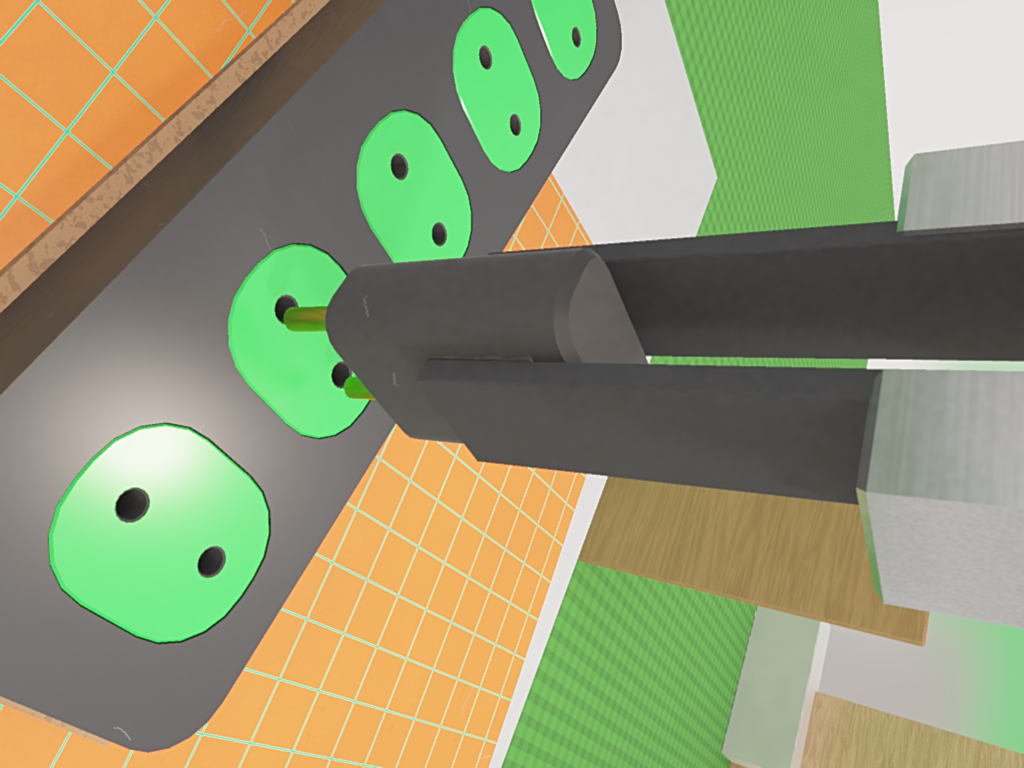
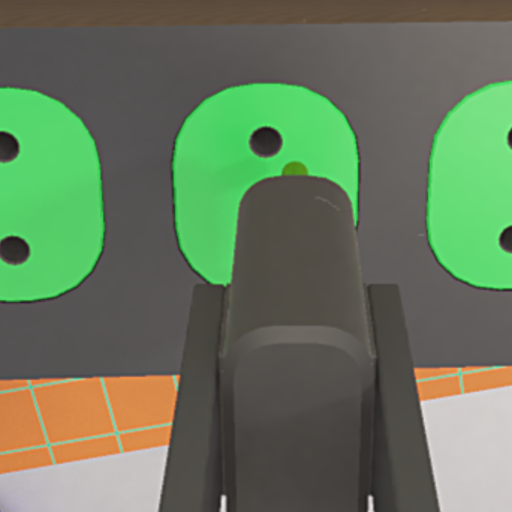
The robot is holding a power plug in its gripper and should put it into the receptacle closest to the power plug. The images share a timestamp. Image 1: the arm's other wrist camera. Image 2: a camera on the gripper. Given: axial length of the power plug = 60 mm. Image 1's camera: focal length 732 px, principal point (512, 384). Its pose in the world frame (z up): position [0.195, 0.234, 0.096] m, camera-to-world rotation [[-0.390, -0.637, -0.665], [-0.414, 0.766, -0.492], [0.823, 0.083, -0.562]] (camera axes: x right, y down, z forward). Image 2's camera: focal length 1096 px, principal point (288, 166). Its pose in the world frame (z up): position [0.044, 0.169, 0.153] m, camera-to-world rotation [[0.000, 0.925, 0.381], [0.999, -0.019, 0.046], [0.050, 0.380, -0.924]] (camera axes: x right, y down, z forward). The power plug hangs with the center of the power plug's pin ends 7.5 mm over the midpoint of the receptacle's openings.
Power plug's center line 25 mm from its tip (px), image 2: (295, 302)
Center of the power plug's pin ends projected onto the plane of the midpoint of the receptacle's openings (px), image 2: (292, 206)
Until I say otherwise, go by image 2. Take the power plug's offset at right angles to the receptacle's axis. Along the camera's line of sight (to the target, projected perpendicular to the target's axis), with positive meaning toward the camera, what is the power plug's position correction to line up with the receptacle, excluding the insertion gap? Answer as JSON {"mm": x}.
{"mm": 3}
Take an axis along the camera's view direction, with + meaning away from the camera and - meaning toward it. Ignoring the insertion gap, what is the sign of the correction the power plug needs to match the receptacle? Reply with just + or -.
-
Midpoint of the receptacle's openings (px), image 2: (266, 194)
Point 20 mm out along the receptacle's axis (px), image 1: (389, 349)
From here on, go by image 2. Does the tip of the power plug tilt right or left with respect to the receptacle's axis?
Right
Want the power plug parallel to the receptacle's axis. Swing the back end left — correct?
No
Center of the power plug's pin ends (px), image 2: (294, 225)
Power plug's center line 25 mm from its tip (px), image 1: (425, 356)
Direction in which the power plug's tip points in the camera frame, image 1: [-0.84, -0.03, 0.55]
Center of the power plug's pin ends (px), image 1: (322, 355)
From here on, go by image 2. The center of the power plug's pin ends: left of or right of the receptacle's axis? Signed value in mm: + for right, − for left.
4
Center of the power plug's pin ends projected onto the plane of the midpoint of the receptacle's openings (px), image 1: (295, 352)
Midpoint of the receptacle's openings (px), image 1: (315, 343)
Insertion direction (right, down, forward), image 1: [-0.82, -0.08, 0.56]
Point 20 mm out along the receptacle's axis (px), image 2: (270, 247)
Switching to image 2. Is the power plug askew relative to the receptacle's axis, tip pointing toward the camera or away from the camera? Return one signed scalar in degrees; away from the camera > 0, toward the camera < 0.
-1
